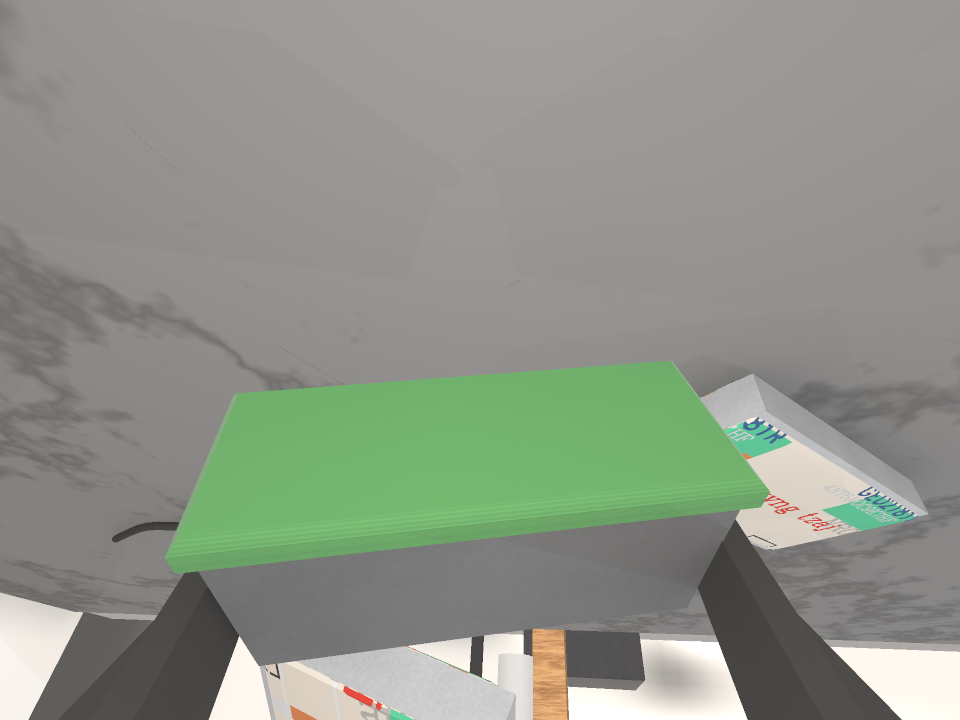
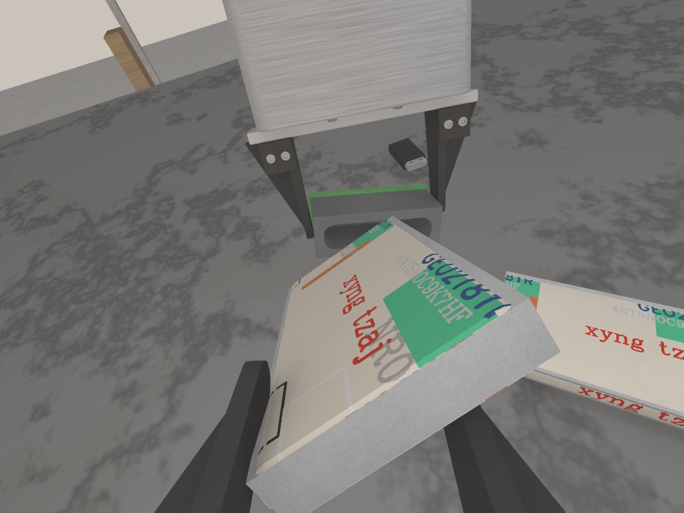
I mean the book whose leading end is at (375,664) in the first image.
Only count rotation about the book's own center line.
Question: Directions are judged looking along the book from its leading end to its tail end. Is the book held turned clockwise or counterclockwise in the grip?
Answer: clockwise
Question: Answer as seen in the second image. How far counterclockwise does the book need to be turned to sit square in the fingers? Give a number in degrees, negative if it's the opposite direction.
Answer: -33
